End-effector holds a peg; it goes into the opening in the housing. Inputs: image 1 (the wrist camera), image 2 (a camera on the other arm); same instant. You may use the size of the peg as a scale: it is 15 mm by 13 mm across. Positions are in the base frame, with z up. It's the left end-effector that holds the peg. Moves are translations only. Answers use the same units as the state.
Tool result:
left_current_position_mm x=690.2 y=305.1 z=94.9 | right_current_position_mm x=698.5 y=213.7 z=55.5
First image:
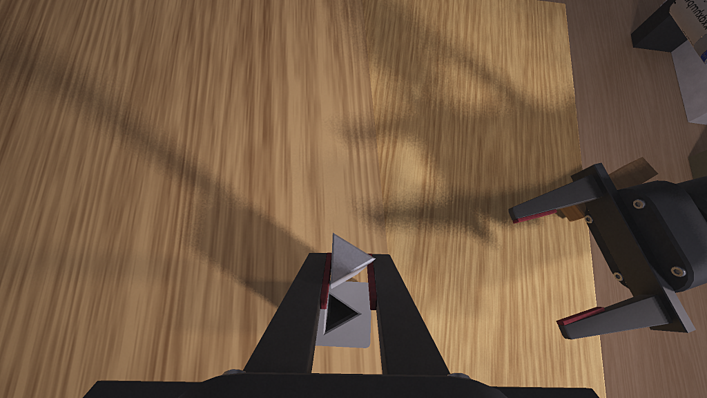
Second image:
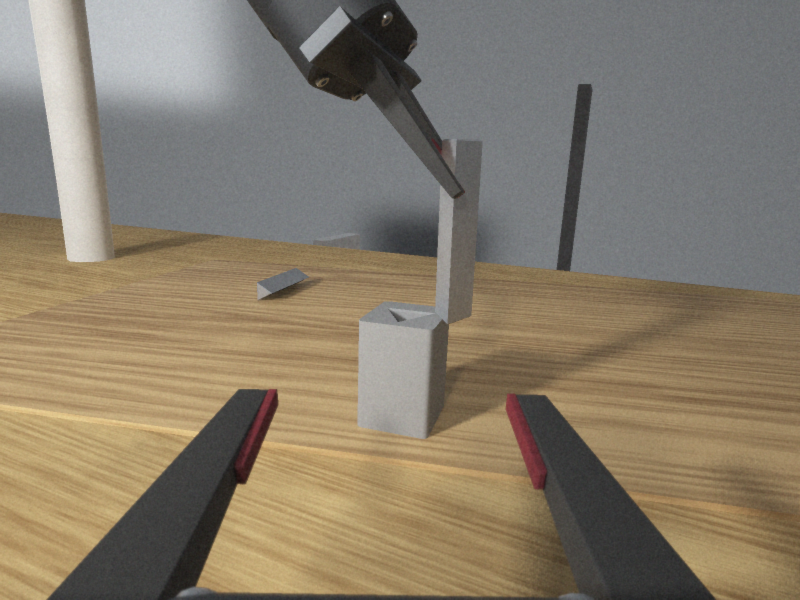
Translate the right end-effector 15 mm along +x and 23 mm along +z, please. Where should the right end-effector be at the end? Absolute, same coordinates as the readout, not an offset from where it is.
x=713.5 y=213.7 z=78.5
